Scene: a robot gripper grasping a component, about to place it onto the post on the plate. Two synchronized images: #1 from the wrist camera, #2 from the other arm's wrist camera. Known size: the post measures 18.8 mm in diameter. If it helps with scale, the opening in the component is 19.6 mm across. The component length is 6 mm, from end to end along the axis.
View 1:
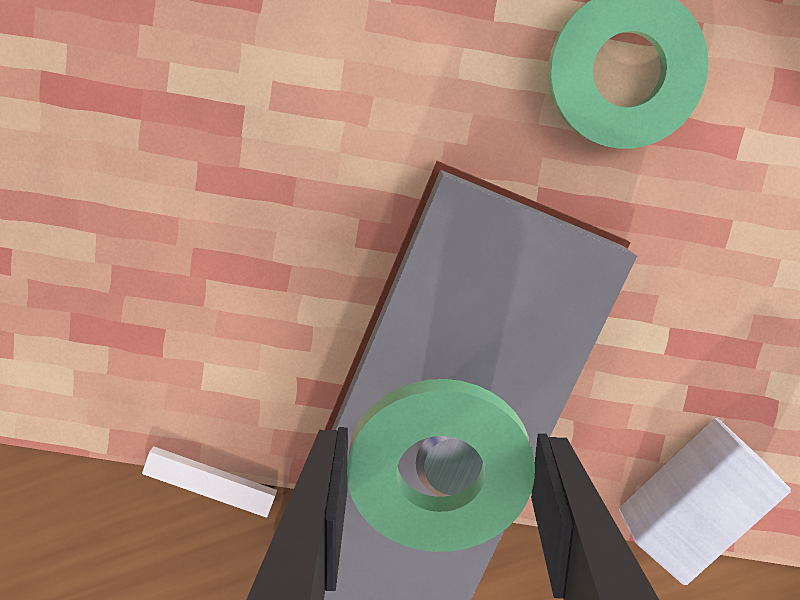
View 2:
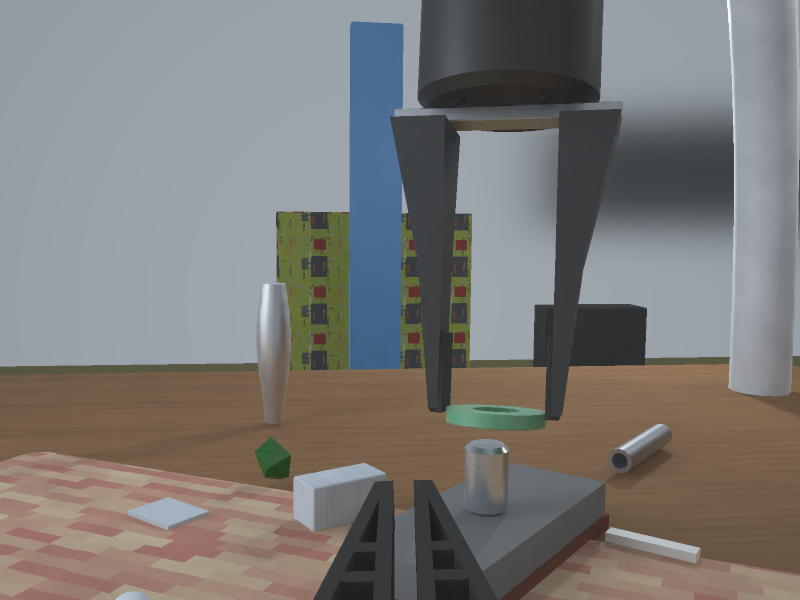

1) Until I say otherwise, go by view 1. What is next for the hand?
Swing the component's tail end 8° nearer to the camera, pivoting on its leading end. Shift the component 3 mm to the right and 7 mm further from the camera. Then push it straight on.
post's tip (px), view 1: [454, 467]
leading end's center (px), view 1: [439, 460]
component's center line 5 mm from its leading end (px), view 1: [440, 472]
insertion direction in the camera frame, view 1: [0.01, -0.23, 0.97]
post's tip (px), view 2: [487, 443]
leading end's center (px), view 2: [495, 423]
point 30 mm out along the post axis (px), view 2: [488, 374]
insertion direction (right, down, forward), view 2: [-0.01, 1.00, 0.09]
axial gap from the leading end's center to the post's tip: 11 mm
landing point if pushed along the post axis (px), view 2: [495, 448]
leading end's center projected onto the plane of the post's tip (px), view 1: [438, 441]
